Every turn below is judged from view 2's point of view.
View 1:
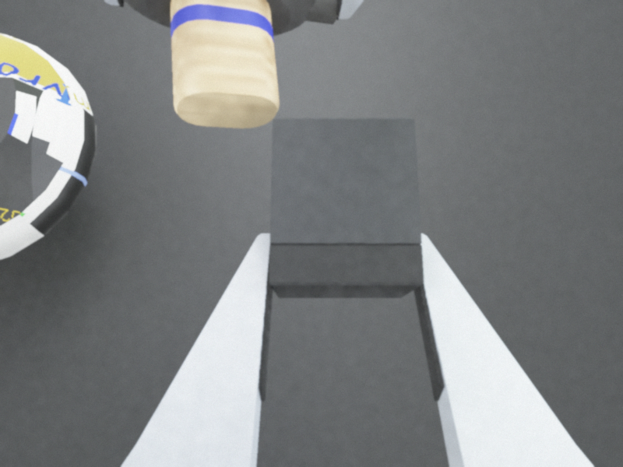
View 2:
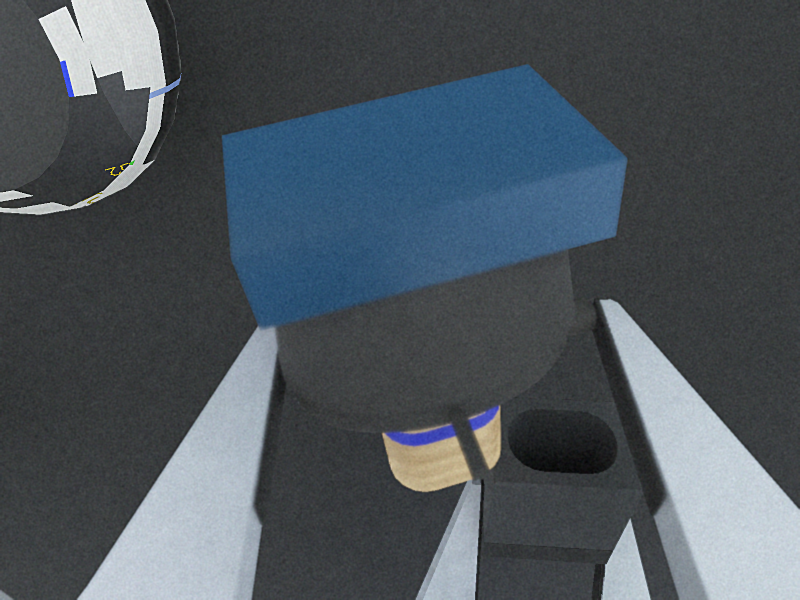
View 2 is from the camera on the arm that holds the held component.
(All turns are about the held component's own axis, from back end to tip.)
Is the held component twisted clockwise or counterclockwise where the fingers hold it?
counterclockwise
